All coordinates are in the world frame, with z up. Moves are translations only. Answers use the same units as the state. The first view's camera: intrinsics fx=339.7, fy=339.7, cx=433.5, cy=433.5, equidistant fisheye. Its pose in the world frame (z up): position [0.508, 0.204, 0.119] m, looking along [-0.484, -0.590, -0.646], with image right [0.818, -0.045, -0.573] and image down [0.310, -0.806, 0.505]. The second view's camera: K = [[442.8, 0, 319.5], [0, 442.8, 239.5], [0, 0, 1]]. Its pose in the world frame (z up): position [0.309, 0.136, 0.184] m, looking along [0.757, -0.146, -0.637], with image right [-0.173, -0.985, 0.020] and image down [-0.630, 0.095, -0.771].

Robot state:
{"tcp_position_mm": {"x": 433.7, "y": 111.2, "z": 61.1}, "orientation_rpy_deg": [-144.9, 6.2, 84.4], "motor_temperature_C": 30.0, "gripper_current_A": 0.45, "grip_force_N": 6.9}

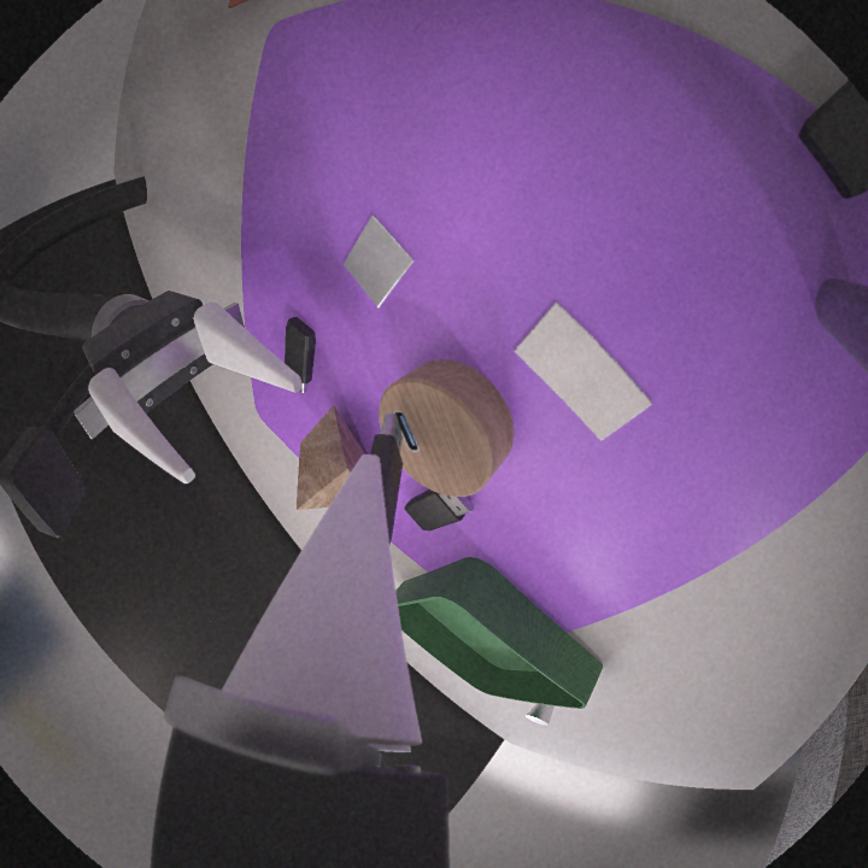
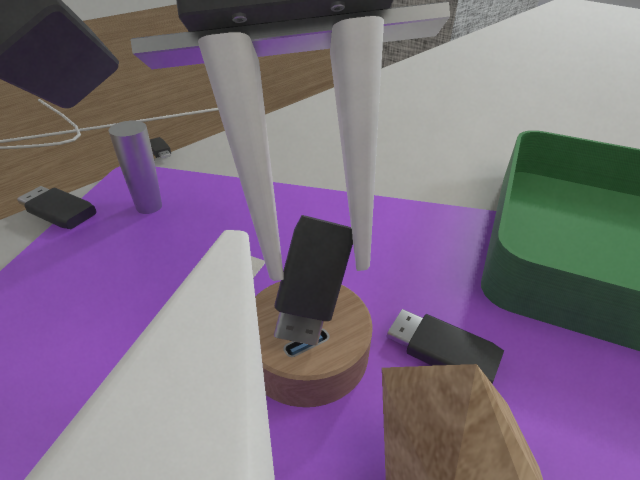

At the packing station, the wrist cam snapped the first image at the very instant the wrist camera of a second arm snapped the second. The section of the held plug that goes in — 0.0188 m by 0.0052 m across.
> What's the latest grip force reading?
6.9 N

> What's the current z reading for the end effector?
61.1 mm

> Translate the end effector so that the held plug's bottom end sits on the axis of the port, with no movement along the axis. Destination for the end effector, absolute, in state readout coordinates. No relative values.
{"x": 435.6, "y": 106.2, "z": 61.1}
